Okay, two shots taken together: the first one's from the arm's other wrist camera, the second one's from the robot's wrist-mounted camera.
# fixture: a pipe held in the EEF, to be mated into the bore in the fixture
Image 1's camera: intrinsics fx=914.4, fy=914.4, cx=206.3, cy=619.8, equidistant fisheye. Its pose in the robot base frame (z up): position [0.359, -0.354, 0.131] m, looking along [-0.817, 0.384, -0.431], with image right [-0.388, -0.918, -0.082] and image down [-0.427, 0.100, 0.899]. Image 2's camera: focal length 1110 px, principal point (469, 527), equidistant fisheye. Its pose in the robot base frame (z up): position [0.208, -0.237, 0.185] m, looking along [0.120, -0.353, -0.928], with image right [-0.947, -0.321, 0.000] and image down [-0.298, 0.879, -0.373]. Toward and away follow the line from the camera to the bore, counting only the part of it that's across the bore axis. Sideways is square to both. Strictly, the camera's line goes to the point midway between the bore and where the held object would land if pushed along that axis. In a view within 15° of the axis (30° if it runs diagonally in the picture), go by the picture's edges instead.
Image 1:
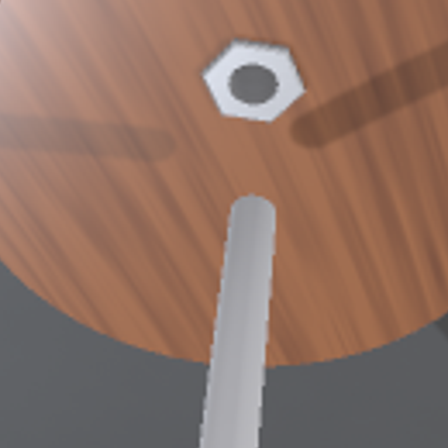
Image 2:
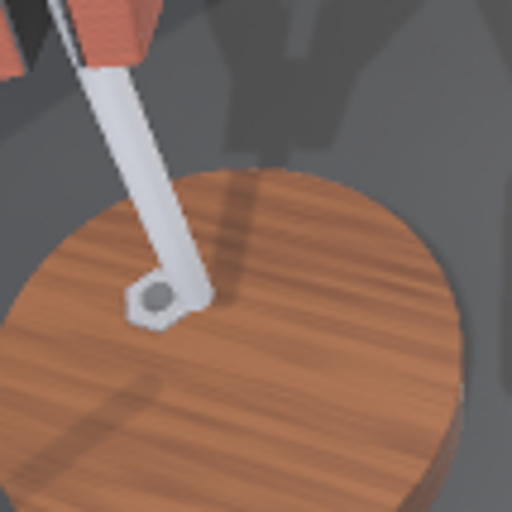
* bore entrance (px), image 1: (253, 84)
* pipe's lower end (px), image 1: (253, 213)
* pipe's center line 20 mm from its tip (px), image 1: (243, 310)
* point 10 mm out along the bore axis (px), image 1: (249, 122)
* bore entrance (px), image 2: (157, 297)
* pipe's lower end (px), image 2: (195, 296)
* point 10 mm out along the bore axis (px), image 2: (144, 266)
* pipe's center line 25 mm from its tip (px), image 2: (157, 205)
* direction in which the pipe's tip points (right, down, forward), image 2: [0.03, 0.38, 0.92]
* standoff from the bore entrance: 12.1 mm
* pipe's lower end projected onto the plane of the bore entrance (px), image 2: (209, 333)
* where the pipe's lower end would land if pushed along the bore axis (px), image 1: (257, 163)

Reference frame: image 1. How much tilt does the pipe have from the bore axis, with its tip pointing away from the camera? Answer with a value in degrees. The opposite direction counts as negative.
2

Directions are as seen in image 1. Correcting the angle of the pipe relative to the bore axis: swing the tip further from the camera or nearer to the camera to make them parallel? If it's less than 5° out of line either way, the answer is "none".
none

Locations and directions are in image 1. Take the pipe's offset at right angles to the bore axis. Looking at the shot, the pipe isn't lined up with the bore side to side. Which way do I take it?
Left

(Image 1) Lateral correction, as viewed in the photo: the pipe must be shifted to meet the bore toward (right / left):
Left

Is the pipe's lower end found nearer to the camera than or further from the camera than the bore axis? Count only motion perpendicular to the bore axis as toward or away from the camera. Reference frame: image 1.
further

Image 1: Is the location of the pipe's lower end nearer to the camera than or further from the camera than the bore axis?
further
